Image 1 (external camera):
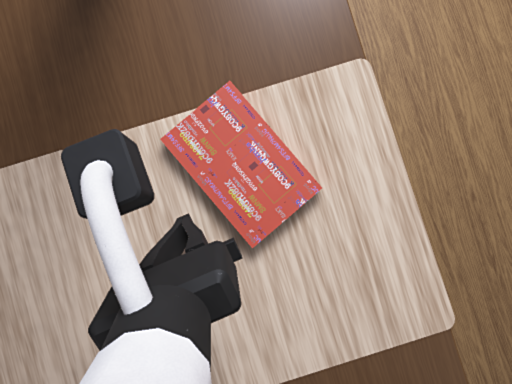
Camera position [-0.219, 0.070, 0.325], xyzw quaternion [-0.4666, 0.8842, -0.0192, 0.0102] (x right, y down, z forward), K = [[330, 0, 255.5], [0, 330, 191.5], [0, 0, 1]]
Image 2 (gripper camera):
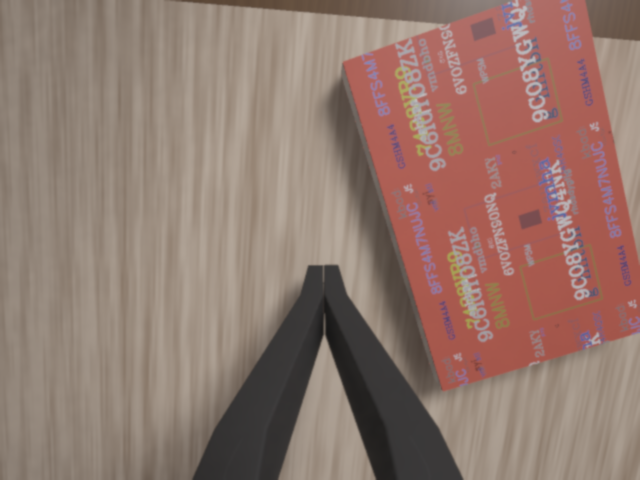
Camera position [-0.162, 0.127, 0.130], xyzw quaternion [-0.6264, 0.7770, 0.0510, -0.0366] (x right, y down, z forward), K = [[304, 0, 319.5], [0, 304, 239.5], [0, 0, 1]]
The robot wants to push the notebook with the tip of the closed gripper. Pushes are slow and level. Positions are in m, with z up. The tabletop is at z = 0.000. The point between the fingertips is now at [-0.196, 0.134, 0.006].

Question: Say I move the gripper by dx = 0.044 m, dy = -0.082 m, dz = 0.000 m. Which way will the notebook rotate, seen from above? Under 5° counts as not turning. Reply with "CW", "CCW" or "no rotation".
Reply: CW
